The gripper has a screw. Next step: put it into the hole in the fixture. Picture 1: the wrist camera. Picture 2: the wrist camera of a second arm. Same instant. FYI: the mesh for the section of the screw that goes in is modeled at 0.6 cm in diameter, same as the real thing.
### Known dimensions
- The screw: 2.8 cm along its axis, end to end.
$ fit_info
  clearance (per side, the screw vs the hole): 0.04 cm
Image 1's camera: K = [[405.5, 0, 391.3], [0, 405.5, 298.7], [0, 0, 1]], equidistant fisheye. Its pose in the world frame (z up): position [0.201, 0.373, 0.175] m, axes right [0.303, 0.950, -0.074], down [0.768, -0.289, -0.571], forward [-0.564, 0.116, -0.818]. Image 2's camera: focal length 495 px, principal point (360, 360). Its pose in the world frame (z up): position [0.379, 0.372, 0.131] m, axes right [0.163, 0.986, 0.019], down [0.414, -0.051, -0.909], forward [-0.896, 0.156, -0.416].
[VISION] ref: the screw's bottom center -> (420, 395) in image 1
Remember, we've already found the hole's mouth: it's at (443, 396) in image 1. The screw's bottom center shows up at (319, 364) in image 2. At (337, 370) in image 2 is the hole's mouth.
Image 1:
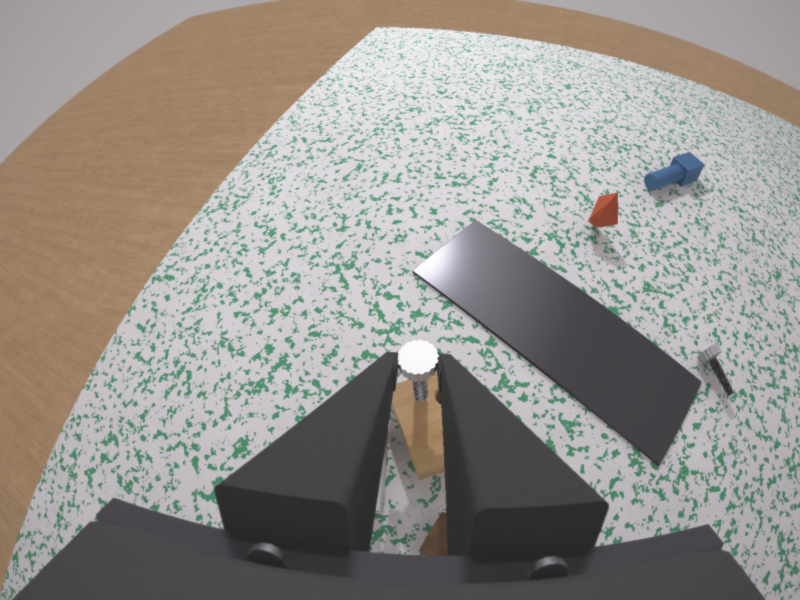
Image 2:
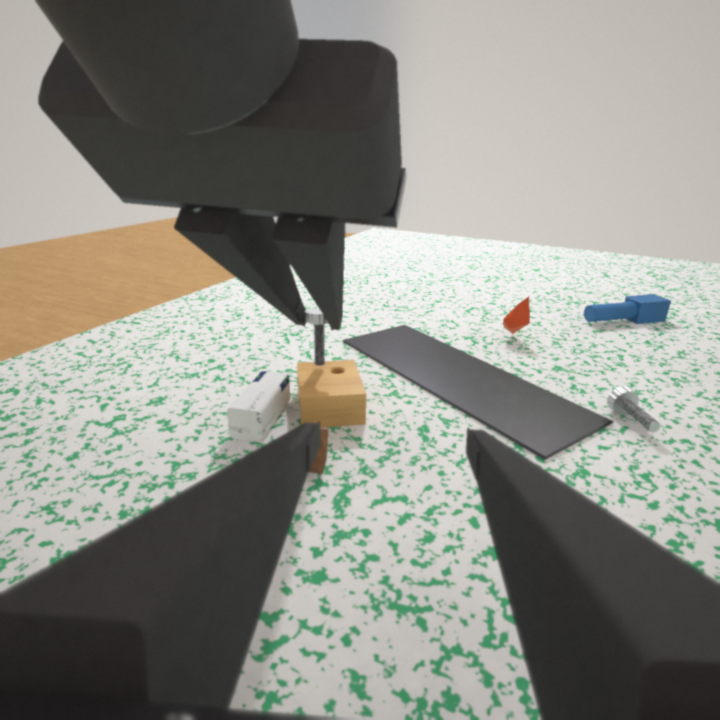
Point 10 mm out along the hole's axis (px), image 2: (337, 352)
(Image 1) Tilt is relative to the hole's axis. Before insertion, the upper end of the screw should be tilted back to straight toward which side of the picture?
Right
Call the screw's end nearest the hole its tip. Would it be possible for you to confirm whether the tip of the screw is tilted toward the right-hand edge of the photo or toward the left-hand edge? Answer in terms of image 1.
It is tilted toward the right-hand edge.
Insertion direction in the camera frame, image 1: [0.07, 0.57, 0.82]
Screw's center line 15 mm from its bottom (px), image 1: (419, 376)
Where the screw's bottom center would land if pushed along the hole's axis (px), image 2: (319, 368)
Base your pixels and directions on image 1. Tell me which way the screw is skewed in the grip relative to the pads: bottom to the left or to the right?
Right
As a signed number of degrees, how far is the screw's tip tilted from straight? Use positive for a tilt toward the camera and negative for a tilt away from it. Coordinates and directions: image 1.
+6.9°
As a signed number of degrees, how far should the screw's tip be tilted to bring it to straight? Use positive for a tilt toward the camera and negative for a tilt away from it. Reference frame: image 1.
-6.9°
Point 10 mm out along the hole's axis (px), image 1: (444, 387)
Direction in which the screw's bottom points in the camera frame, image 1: [0.10, 0.67, 0.74]
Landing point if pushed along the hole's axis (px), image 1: (420, 397)
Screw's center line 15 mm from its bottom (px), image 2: (319, 336)
